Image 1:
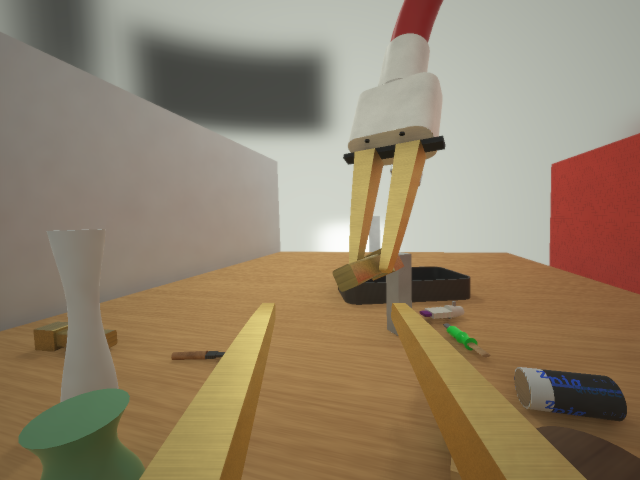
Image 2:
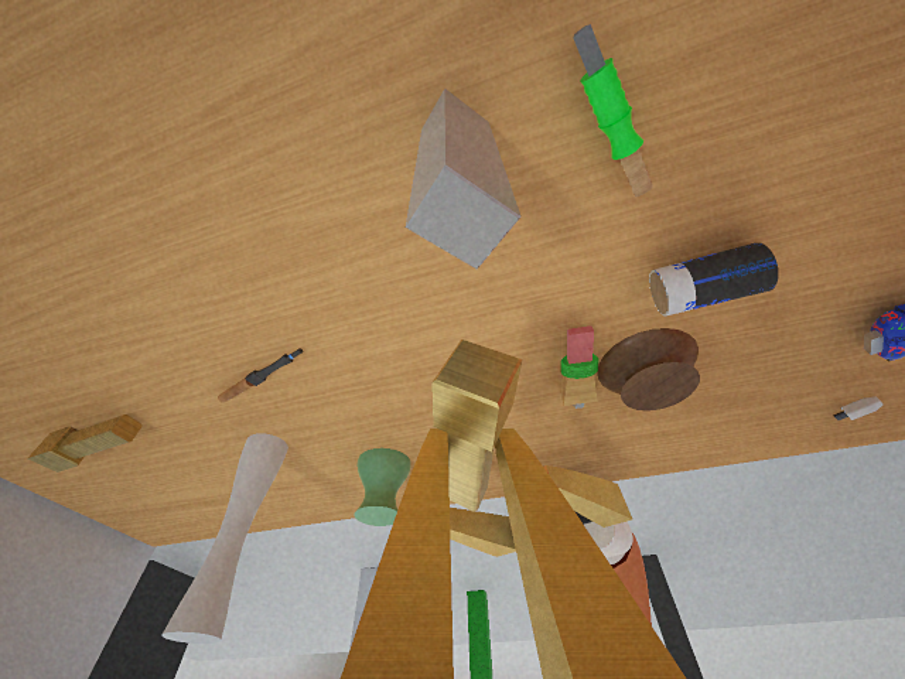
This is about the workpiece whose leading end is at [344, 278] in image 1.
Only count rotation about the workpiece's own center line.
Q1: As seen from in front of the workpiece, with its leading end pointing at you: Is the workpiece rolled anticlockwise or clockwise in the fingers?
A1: anticlockwise
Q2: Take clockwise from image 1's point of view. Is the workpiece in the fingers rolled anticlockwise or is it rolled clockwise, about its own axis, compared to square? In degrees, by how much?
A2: anticlockwise, 27 degrees
